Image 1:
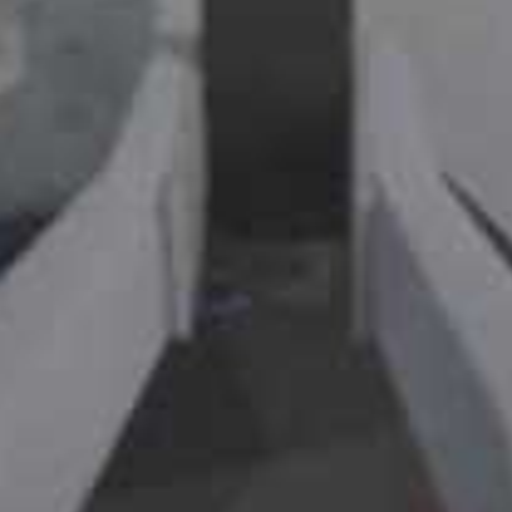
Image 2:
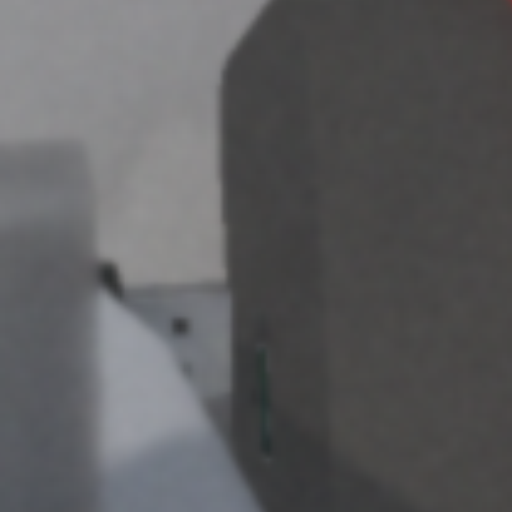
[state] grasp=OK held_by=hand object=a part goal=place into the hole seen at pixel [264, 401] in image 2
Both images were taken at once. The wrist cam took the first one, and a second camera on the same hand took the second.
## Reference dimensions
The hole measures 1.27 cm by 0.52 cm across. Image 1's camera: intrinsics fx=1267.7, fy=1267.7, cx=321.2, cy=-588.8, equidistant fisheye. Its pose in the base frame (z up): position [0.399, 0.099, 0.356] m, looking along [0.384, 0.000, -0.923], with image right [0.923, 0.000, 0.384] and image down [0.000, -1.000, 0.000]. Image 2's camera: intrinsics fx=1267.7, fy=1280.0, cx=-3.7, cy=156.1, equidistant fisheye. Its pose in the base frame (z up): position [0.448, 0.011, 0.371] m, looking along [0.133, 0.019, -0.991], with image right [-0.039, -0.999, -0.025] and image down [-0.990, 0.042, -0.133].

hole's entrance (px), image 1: (203, 295)

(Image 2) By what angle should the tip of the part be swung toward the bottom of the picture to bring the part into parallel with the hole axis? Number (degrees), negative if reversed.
0.0
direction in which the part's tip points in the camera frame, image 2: [1.00, -0.04, -0.02]
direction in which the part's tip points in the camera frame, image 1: [0.00, 1.00, 0.00]

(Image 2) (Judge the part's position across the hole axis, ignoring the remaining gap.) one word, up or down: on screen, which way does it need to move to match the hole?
down
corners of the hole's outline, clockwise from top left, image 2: (258, 346), (266, 347), (270, 459), (262, 454)
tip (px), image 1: (281, 292)
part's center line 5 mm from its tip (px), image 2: (184, 341)
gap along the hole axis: 5 mm
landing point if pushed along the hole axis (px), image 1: (282, 320)
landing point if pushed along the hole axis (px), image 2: (275, 336)
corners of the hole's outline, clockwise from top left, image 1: (150, 293), (242, 275), (256, 297), (162, 316)
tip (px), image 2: (230, 338)
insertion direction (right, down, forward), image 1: [0.00, 1.00, 0.00]

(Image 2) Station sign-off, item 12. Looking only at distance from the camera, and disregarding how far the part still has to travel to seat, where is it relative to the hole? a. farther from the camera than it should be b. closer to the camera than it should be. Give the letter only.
b

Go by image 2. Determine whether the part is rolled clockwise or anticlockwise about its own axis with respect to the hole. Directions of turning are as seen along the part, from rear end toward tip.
clockwise
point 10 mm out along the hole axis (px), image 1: (200, 239)
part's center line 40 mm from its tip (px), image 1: (277, 27)
